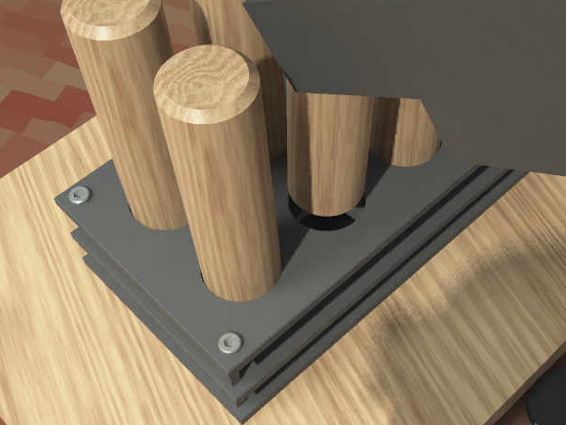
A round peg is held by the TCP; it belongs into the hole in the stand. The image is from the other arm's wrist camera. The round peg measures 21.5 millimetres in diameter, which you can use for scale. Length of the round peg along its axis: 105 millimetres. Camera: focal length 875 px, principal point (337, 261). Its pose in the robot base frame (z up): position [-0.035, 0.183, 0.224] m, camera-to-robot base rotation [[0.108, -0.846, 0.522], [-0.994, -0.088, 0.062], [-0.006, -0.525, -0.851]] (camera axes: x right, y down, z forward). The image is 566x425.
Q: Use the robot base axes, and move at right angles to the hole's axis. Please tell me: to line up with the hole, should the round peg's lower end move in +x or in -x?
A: -x
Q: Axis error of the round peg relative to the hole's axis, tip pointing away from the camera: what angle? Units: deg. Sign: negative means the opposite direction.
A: 0
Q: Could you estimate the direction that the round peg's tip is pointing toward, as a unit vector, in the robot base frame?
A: [0.00, 0.05, -1.00]
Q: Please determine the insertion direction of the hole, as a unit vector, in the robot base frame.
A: [0.00, 0.00, -1.00]
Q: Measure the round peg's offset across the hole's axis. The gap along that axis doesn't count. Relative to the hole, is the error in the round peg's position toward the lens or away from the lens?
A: Away from the lens
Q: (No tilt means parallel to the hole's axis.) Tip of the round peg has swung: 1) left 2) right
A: 1
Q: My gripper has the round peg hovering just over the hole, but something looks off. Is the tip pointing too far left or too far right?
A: Too far left.
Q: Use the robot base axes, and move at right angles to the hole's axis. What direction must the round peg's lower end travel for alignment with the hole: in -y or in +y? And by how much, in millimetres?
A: 0.3 mm -y
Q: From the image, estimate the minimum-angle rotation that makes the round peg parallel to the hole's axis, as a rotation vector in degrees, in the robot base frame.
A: [-3, 0, 0]
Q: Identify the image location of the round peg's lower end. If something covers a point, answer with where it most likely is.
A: (326, 188)
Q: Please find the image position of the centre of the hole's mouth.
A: (326, 198)
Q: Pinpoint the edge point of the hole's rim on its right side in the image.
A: (366, 197)
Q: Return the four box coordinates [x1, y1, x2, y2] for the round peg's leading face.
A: [295, 164, 356, 214]
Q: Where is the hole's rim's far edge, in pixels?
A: (326, 167)
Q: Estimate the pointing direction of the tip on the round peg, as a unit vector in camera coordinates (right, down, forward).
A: [-0.04, 0.52, 0.85]
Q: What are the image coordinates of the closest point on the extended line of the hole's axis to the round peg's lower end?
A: (326, 192)
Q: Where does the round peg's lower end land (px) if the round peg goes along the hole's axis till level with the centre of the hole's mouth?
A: (326, 194)
